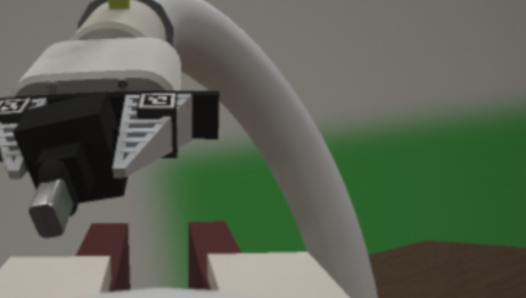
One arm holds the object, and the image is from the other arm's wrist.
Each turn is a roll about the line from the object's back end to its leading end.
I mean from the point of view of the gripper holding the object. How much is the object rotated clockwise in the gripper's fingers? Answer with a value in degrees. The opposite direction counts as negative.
10

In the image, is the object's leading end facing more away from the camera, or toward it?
Toward

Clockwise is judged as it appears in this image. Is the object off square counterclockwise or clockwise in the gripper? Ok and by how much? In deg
Counterclockwise, 10 degrees
